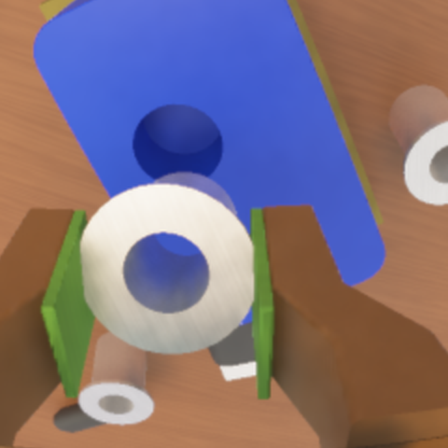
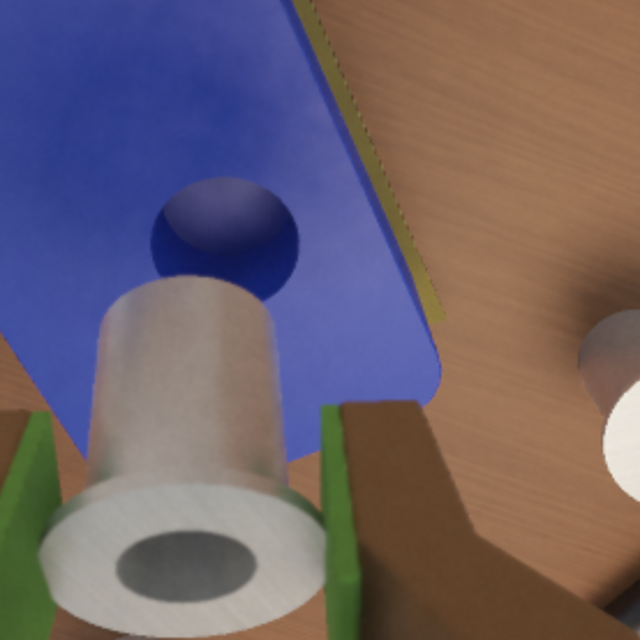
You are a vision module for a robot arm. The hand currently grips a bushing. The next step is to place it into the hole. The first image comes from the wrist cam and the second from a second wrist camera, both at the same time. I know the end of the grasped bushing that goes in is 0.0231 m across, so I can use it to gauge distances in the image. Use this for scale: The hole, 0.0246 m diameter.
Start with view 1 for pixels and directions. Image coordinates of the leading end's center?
(185, 223)
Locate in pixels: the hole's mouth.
(177, 146)
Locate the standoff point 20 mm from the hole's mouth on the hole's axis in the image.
(171, 181)
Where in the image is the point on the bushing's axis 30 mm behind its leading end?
(167, 268)
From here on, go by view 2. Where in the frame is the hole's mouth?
(225, 246)
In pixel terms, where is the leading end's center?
(188, 339)
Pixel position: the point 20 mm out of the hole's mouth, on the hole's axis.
(223, 306)
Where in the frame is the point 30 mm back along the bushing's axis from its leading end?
(186, 547)
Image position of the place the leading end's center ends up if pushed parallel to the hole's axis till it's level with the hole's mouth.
(198, 229)
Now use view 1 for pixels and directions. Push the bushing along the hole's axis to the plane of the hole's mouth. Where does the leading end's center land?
(193, 157)
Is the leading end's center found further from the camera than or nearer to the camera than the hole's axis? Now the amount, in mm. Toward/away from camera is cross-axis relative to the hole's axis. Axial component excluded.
Further, 2.4 mm
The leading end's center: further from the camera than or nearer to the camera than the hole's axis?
Further
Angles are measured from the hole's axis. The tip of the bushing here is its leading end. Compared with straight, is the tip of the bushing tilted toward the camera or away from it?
The tip is tilted 16° away from the camera.
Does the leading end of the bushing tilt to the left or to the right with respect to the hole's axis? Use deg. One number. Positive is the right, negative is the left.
5
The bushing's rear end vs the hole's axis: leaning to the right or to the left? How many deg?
Left, 5°
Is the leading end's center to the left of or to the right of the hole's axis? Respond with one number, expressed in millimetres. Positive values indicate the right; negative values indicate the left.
4.7
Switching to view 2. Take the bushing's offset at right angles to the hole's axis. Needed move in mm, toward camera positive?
-2.8 mm
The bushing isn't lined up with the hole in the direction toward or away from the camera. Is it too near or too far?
Too near
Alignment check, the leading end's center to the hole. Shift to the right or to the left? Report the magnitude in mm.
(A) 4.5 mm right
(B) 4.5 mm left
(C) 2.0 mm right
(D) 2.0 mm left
A
